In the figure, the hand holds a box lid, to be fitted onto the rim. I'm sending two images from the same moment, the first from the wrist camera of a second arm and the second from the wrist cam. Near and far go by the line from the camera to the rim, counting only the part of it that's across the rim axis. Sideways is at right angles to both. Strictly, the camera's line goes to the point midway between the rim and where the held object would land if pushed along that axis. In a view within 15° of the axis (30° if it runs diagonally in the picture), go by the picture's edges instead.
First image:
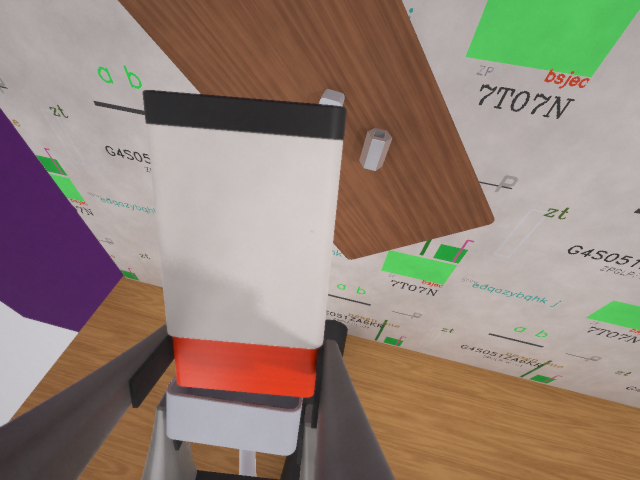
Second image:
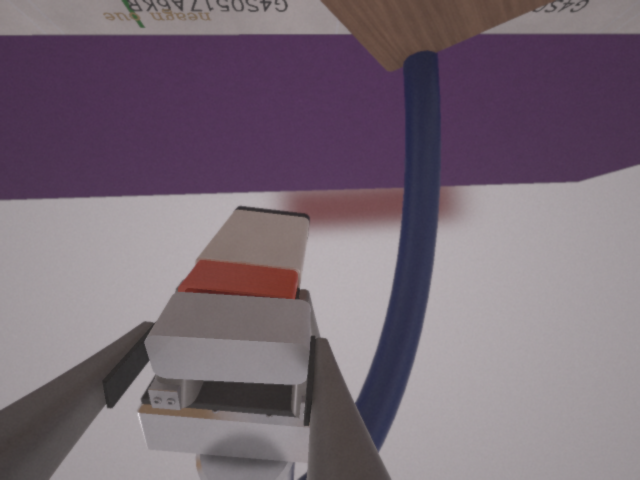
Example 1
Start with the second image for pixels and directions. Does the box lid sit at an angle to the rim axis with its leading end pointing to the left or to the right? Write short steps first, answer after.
Leading end at [242, 316]
20 mm back along its center line: [231, 354]
If it were straight, that would be at [229, 350]
The difference has a component of 3.7 px to the right
At about 2.61 px/mm, that's 3.7 / 2.61 = 1.4 mm
Its back end leans asin(1.4 / 20) = 4° that way, so its leading end points to the left
=> Left
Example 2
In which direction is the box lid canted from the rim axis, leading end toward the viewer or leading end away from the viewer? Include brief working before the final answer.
If it were straight, the box lid would be seen about 43° from end-on
It's seen about 47° from end-on
Its back end leans 47 - 43 = 4° away from the viewer, so its leading end points toward the viewer
=> Toward
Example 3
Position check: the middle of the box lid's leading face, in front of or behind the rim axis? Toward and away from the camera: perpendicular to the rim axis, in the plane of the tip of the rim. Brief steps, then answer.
Leading end at [242, 316], rim at [236, 308]
Gap along the axis ≈ 13.2 mm
Pushed straight on, it lands at [249, 298]
Its miss has a component of 13.7 px toward the viewer
Scale that way ≈ 1.62 px/mm
Offset = 13.7 / 1.62 = 8.5 mm
=> In front
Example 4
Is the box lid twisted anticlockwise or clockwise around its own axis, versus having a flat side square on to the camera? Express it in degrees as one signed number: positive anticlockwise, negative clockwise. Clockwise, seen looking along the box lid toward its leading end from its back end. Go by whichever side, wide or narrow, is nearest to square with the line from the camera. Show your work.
Across its leading end, its midline runs from [173, 312] to [309, 320]
Square to the camera, that would run from [173, 300] to [306, 331]
So it's rolled about 13° anticlockwise
=> 13
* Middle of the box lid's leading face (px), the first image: [239, 383]
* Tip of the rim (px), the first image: [250, 372]
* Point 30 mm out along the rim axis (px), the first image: [249, 424]
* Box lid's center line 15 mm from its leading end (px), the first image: [237, 410]
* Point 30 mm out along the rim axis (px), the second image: [215, 355]
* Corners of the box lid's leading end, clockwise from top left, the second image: [169, 290], [311, 299], [307, 339], [177, 331]
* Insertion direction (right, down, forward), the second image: [0.03, -0.44, 0.90]
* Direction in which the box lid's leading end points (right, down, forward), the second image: [-0.01, -0.52, 0.85]
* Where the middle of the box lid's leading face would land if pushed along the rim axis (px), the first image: [239, 360]
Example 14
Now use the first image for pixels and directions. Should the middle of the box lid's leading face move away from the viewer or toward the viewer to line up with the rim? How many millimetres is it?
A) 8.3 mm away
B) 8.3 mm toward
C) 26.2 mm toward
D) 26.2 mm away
B
